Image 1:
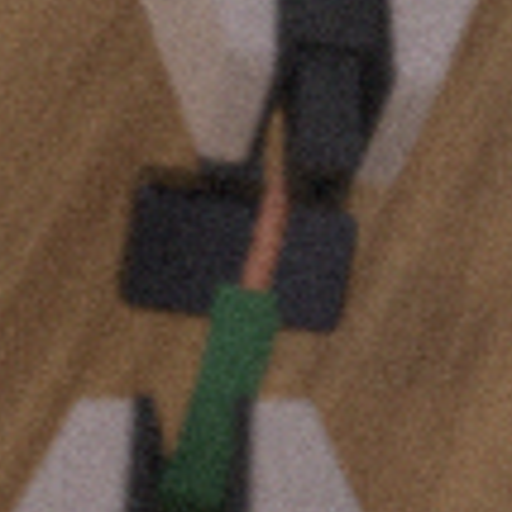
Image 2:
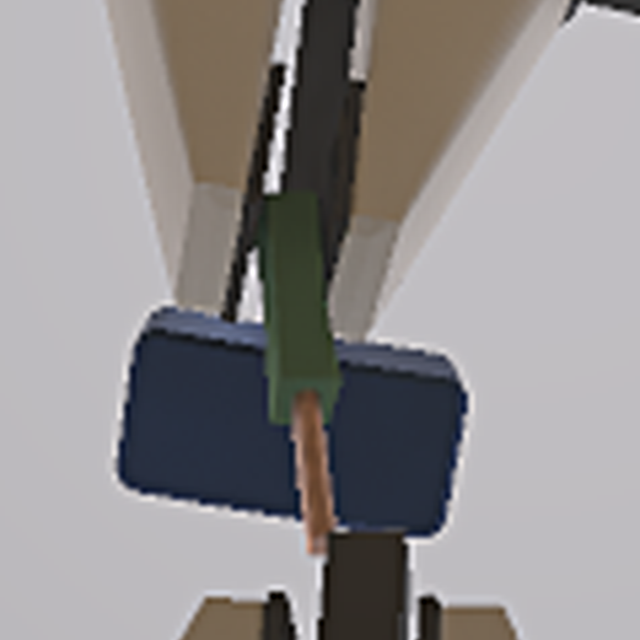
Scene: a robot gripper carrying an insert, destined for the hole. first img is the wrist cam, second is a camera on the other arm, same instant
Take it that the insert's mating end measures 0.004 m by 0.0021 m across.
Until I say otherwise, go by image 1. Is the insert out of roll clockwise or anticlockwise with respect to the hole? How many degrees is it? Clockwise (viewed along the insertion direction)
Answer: Hard to tell from this view: probably between 9° clockwise and 35° anticlockwise. A closer look or another angle would help.
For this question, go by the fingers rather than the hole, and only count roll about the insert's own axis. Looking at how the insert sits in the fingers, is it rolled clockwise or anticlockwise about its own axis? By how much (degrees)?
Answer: Hard to tell from this view: somewhere between 6° clockwise and 38° anticlockwise. A closer look or another angle would help.
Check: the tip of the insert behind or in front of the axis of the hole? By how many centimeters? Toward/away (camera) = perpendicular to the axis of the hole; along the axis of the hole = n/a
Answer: 0.1 cm in front
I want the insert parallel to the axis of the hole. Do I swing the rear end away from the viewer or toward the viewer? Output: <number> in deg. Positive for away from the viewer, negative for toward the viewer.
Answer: -4
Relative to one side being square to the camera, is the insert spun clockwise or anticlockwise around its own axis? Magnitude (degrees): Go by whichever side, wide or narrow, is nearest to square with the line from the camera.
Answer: Hard to tell from this view: somewhere between 2° clockwise and 42° anticlockwise. I'd look again from closer, or from another side.
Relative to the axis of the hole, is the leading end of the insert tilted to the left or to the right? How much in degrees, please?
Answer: 11° right
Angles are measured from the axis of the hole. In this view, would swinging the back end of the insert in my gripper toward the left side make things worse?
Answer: Yes
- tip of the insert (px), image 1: (281, 188)
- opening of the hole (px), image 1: (320, 189)
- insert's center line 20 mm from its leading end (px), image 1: (233, 364)
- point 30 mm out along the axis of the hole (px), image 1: (323, 461)
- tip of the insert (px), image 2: (322, 546)
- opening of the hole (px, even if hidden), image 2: (370, 553)
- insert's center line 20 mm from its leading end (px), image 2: (298, 344)
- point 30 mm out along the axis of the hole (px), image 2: (390, 279)
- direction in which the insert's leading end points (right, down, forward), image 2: [0.18, 0.70, -0.69]
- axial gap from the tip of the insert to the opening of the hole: 0.0 cm
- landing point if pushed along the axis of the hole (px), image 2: (322, 551)
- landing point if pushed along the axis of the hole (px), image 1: (281, 184)
